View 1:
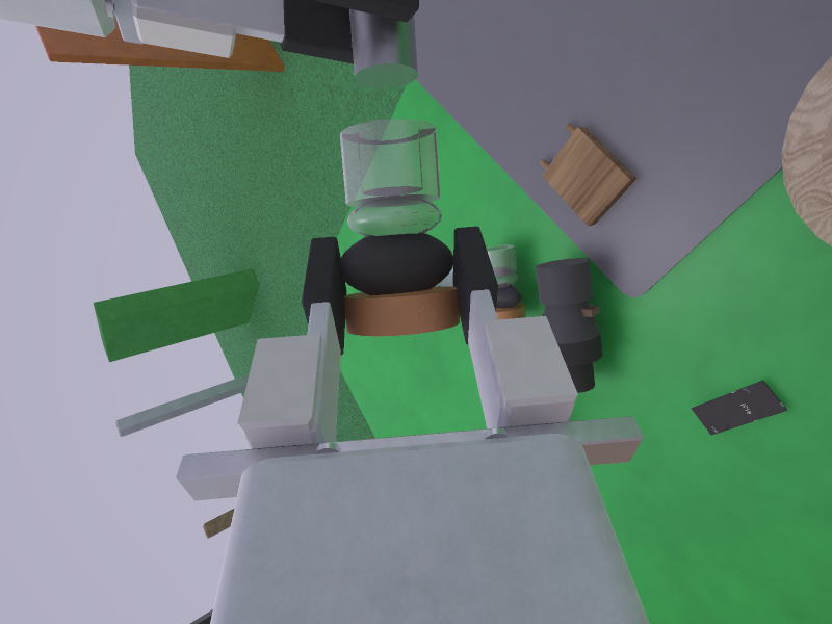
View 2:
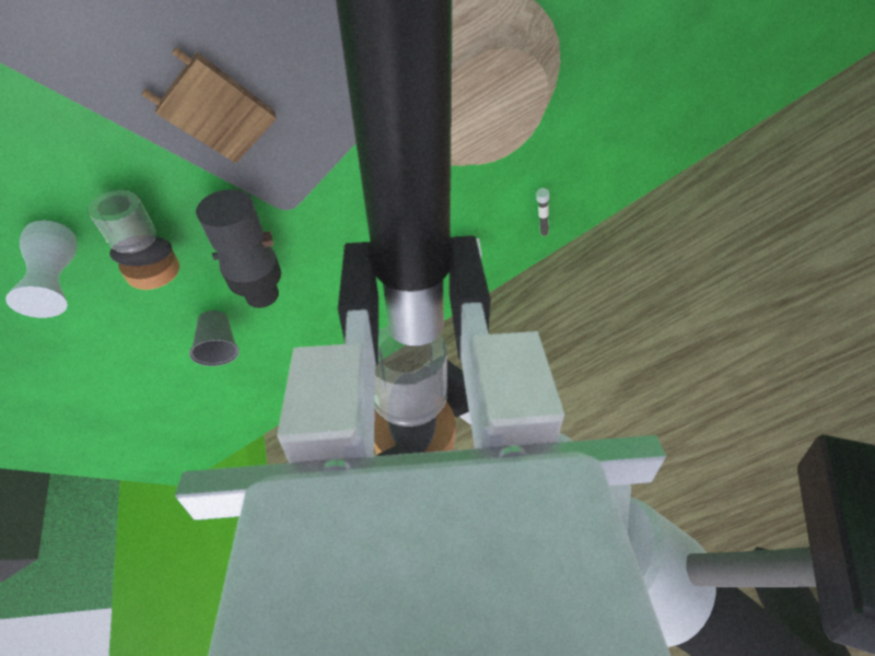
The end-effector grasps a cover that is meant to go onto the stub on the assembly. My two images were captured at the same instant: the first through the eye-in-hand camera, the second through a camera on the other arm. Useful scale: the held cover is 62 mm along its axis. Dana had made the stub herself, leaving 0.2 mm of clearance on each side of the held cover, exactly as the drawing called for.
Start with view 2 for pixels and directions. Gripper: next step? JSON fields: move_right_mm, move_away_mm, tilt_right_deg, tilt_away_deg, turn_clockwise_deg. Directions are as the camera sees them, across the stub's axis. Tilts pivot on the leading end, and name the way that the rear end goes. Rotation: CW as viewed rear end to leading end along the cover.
{"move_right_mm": 4.5, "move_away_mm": -1.3, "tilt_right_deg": 0, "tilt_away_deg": -1, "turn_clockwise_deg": 0}
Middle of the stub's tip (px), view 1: (386, 76)
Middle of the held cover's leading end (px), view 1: (388, 132)
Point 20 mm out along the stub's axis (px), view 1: (391, 144)
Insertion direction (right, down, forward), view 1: [-0.06, -0.99, -0.12]
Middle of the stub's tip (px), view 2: (416, 324)
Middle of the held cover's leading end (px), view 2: (405, 351)
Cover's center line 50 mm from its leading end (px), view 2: (412, 422)
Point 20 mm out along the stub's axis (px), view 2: (418, 360)
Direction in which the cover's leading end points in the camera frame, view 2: [-0.02, -0.67, -0.74]
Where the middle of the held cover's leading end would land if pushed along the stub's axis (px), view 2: (402, 322)
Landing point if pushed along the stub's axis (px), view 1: (384, 82)
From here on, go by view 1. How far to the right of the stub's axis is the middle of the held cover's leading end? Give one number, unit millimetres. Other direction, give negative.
-0.7
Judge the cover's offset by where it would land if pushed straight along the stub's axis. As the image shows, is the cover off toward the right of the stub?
No
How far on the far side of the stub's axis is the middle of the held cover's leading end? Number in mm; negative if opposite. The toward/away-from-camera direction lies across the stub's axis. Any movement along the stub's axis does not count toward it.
4.6
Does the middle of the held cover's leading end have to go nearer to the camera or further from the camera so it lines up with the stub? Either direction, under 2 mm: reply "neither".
Nearer
